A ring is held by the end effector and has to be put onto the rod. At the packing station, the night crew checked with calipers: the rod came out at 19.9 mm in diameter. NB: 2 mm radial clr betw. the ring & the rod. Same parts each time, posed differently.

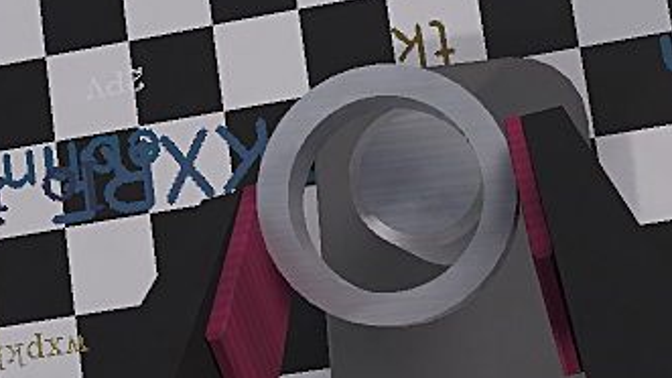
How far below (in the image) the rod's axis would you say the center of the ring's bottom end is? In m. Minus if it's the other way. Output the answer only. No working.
+0.005

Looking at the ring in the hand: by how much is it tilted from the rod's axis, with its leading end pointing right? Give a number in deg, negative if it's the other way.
0

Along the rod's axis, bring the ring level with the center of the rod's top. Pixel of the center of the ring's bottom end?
(405, 208)

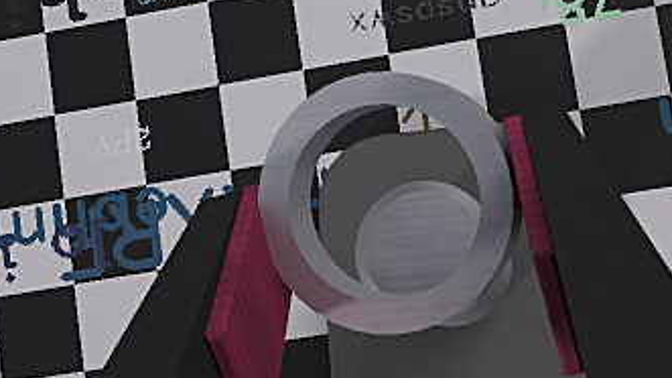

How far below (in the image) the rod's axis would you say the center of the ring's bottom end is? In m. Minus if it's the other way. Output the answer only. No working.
-0.006

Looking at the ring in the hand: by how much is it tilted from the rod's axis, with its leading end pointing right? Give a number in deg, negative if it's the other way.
+6

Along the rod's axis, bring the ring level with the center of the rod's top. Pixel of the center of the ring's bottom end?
(414, 211)
